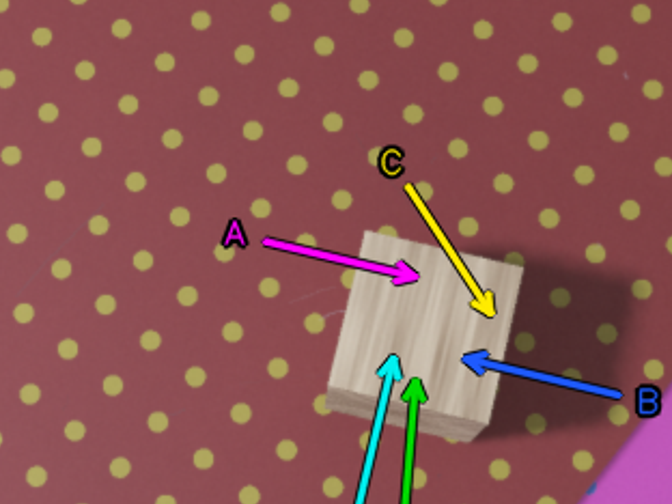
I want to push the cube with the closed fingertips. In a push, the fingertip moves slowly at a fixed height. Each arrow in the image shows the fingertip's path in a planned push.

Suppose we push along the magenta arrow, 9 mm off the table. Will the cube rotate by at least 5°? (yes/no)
yes
